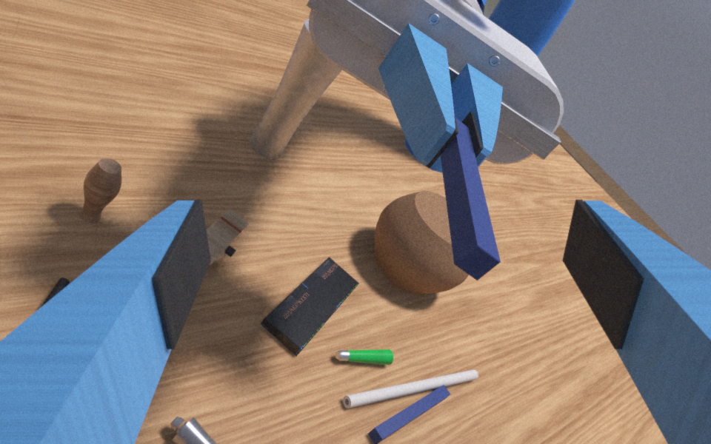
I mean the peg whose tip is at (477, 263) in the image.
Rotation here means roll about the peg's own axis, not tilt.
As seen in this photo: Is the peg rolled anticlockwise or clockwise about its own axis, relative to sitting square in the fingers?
clockwise
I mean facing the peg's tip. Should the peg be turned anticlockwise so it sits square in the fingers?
yes
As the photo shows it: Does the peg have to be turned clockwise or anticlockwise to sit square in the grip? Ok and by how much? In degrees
6 degrees anticlockwise
